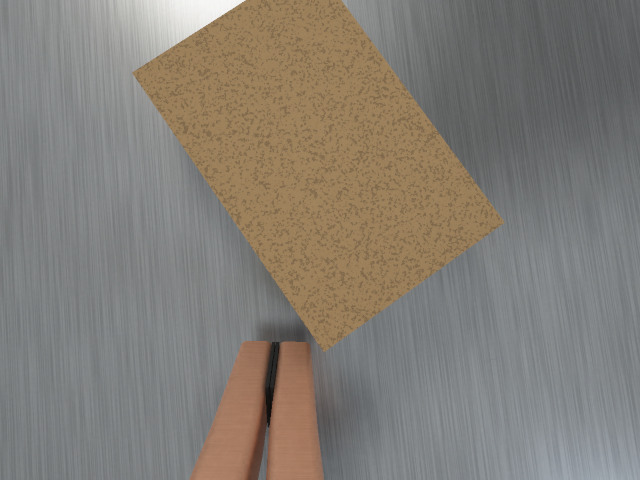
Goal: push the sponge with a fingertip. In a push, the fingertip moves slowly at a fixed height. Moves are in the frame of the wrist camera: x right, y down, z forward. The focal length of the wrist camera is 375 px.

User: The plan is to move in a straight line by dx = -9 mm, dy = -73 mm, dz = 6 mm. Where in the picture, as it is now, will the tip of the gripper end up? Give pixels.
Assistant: (248, 115)

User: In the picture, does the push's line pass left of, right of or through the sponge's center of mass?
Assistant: Left of it

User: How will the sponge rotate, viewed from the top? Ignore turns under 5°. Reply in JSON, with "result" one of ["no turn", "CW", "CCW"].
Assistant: {"result": "CW"}
